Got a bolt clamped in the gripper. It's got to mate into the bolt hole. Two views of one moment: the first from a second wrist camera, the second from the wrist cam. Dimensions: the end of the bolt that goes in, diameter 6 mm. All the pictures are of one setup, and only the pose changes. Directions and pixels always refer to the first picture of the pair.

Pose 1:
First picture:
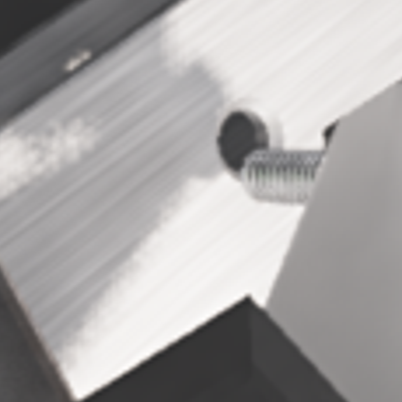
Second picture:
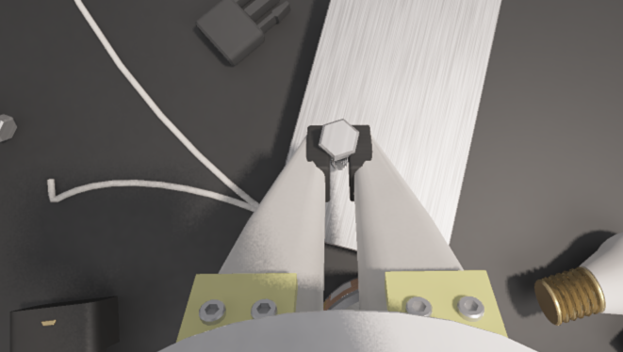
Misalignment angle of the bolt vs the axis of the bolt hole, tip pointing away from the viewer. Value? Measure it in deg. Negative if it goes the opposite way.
0
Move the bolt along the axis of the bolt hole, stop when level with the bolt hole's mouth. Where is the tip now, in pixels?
(221, 176)

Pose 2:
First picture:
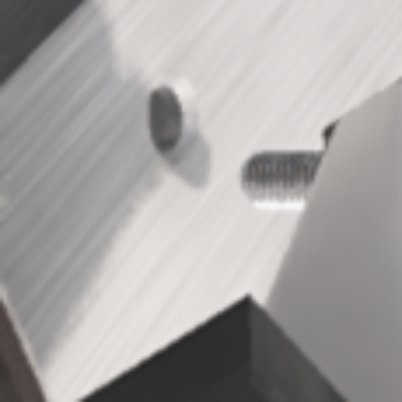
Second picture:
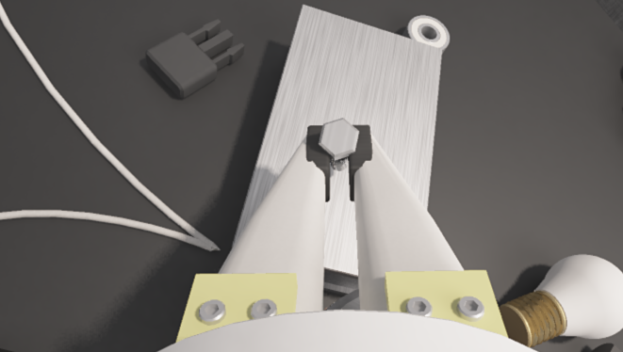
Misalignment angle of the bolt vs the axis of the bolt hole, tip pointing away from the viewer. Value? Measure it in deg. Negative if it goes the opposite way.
22
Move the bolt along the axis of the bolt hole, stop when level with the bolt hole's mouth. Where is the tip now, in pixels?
(209, 180)

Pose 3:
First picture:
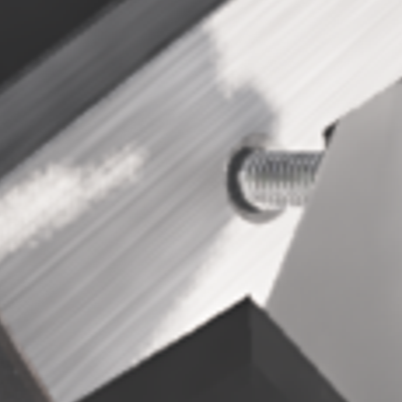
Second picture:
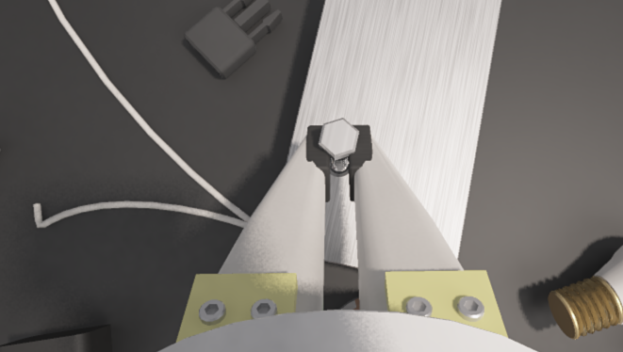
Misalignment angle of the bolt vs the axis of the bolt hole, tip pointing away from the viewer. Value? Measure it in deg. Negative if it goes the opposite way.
0
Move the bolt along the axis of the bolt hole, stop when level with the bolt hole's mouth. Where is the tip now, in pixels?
(259, 178)
